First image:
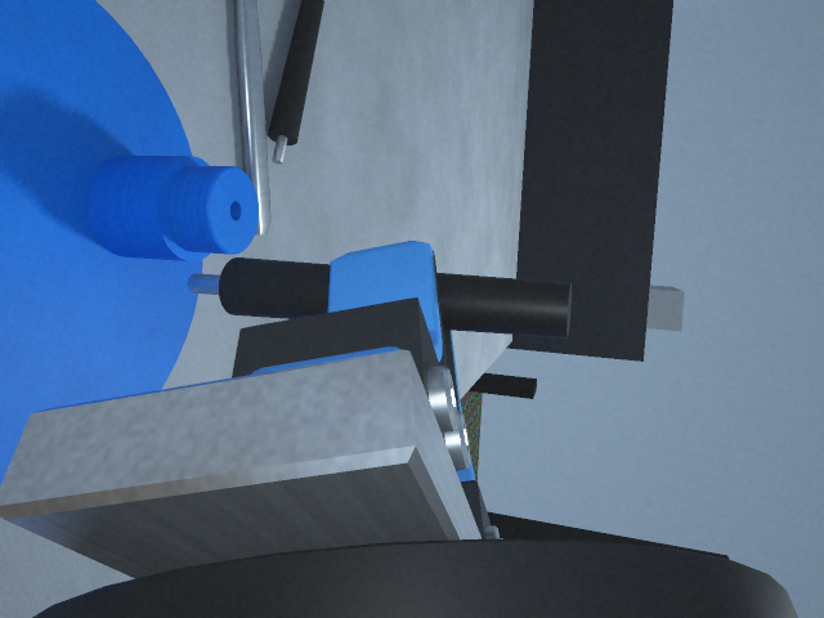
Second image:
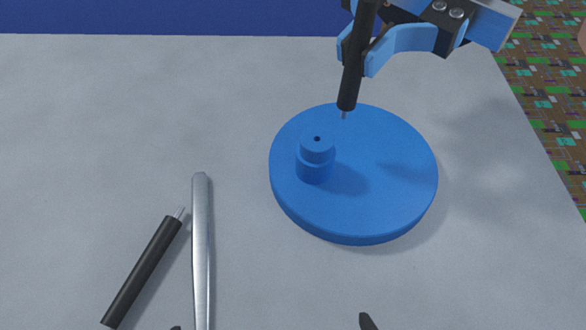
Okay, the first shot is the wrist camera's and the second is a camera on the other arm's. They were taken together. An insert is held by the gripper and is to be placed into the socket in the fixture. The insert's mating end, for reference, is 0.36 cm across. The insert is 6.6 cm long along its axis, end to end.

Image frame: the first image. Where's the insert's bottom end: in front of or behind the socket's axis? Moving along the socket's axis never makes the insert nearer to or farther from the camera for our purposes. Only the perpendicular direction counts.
in front
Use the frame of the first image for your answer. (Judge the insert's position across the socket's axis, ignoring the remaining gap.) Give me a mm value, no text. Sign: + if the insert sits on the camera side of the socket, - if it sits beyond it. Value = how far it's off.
14
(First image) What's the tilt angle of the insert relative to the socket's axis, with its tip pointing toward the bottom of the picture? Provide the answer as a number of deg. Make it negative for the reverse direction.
0
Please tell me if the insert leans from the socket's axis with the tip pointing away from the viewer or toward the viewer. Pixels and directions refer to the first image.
away
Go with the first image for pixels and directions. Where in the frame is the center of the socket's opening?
(236, 210)
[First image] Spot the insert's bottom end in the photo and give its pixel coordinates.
(194, 283)
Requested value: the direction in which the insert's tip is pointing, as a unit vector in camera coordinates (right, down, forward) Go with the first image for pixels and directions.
[-0.95, -0.07, 0.31]
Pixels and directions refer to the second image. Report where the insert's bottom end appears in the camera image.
(343, 117)
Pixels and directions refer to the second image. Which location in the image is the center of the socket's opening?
(317, 138)
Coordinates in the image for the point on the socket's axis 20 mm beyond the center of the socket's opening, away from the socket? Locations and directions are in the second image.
(319, 110)
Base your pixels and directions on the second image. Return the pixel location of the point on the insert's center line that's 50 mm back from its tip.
(361, 34)
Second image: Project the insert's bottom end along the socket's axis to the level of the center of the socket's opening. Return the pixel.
(342, 119)
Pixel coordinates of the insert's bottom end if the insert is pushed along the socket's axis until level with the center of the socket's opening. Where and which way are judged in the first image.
(186, 282)
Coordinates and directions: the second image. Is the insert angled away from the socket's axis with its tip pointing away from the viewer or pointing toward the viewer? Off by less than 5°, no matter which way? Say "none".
none
